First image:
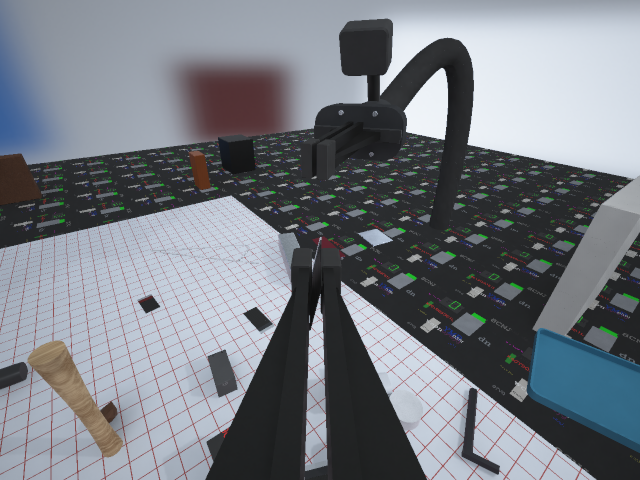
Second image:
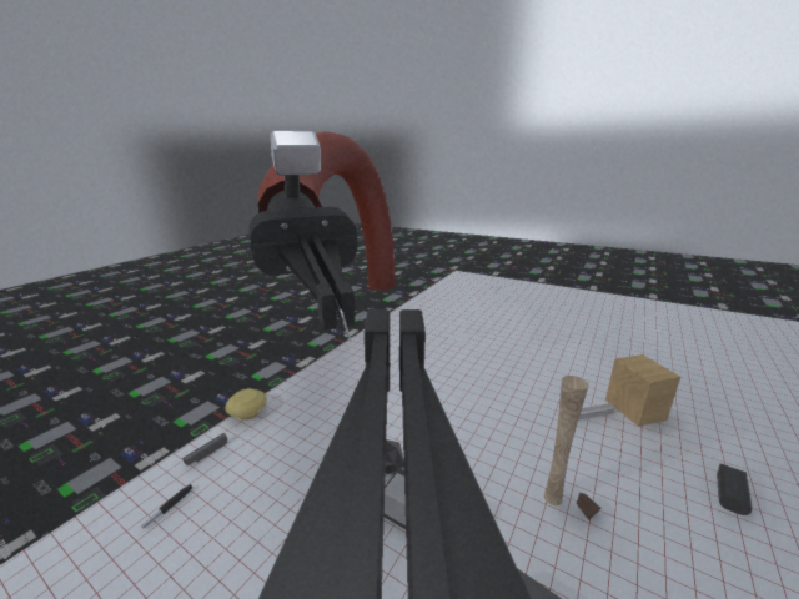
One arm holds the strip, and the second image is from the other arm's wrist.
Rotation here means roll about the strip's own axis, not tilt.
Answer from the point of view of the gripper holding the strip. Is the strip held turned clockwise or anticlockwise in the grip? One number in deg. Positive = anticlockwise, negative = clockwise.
-12.4

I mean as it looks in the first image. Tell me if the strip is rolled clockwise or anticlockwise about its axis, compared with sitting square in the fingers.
clockwise

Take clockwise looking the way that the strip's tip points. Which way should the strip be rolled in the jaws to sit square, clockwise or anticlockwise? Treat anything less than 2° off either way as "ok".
anticlockwise

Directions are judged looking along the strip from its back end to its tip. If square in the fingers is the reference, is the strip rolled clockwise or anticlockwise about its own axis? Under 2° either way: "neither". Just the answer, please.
clockwise
